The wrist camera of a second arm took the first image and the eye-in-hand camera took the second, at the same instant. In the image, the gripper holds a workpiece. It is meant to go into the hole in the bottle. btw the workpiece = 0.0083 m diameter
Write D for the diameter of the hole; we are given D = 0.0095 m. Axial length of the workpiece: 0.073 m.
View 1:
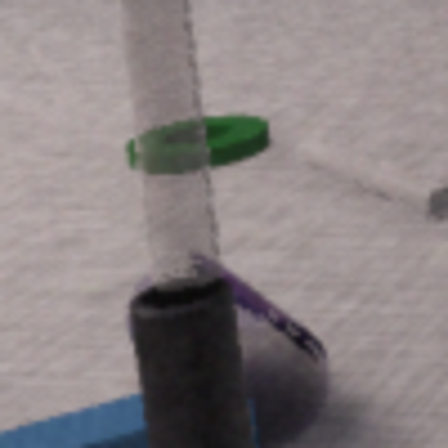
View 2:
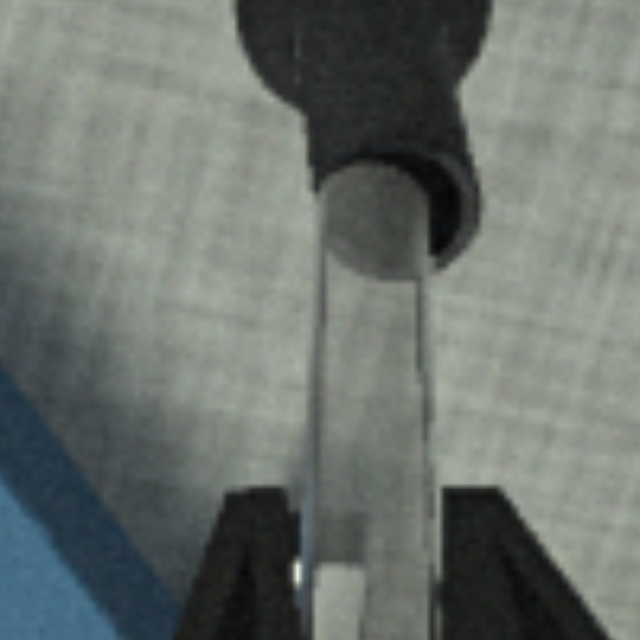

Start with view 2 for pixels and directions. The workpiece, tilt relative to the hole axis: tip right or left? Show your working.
Tip at [371, 213]
50 mm back along its center line: [371, 615]
If it were straight, that would be at [433, 608]
The difference has a component of 62.4 px left
At about 17.56 px/mm, that's 62.4 / 17.56 = 3.6 mm
Its back end leans asin(3.6 / 50) = 4° that way, so its tip points right
So: Right

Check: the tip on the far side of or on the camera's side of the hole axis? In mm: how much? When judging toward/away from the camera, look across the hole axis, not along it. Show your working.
View 2: tip at [371, 213], hole at [398, 210]
View 1: tip at [187, 278], hole at [180, 292]
Let g be the gap along the axis, d the offset away from view 2's camera, and s the offset to the right in view 2
s ≈ -2.0 mm
In view 2 it looks -0.1 mm out along the axis: 0.46 g + 0.89 d + 0.01 s = -0.1
In view 1 it looks 1.5 mm out along the axis: 0.95 g + 0.06 d - 0.31 s = 1.5
Solving: g = 1.0 mm, d = -0.6 mm
So: 0.6 mm to the camera's side

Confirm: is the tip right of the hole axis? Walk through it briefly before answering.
Tip at [371, 213], hole at [398, 210]
Gap along the axis ≈ 1.0 mm
Pushed straight in, it lands at [370, 207]
Its miss has a component of 27.9 px left
Scale that way ≈ 13.8 px/mm
Offset = 27.9 / 13.8 = 2.0 mm
So: No
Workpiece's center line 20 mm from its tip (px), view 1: [167, 113]
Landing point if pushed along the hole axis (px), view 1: [188, 286]
